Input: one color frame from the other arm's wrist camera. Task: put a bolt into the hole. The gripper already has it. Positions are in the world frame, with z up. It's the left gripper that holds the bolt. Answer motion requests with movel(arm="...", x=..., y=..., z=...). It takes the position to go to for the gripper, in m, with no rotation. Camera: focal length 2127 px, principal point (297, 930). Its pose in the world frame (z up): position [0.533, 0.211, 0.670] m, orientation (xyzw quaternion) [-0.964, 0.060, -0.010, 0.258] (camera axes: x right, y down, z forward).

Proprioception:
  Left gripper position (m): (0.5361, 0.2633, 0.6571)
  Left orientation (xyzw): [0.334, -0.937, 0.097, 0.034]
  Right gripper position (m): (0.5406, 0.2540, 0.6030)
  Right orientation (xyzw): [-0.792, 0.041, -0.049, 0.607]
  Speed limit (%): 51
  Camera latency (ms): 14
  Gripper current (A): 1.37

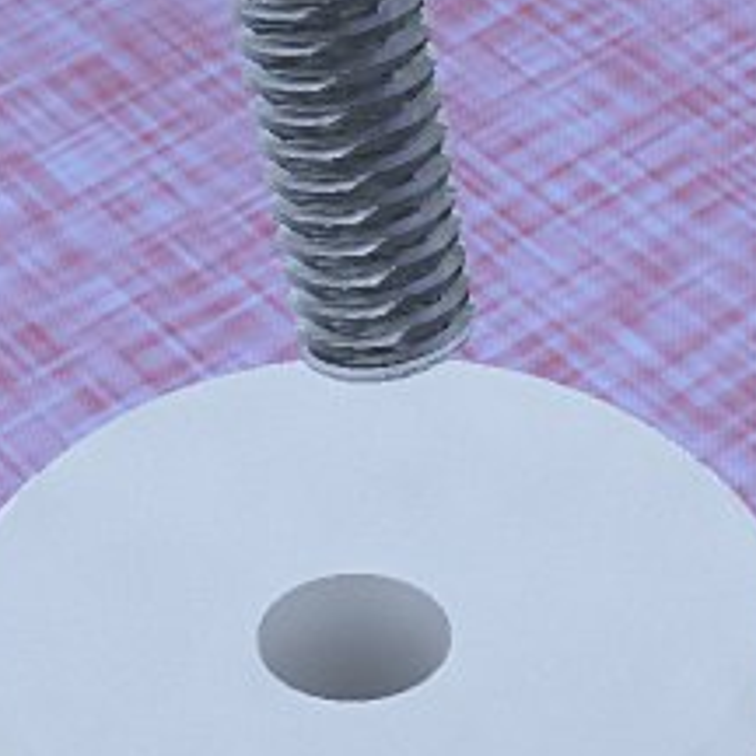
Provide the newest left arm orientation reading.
[0.334, -0.937, 0.097, 0.034]
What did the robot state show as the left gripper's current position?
(0.5361, 0.2633, 0.6571)
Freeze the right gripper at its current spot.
movel(arm="right", x=0.5406, y=0.2540, z=0.6030)
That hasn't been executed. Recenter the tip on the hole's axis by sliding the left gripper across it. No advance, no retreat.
movel(arm="left", x=0.5348, y=0.2621, z=0.6573)
